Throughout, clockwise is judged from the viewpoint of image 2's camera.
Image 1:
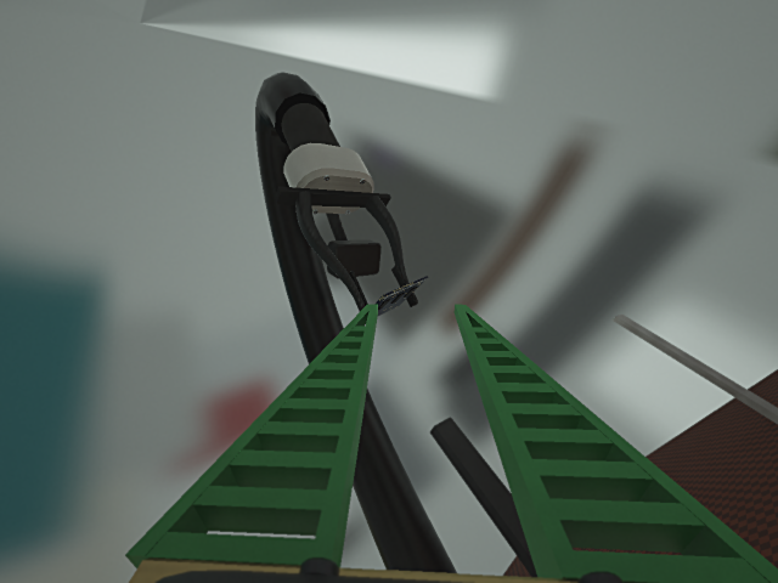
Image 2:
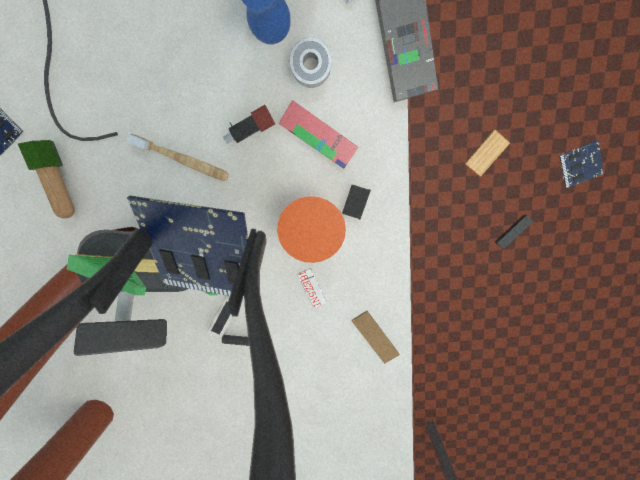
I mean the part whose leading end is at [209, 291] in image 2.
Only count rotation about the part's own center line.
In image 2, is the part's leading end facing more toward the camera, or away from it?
away
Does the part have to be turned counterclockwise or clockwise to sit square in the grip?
counterclockwise
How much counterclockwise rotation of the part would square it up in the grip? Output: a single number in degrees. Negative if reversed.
9.9
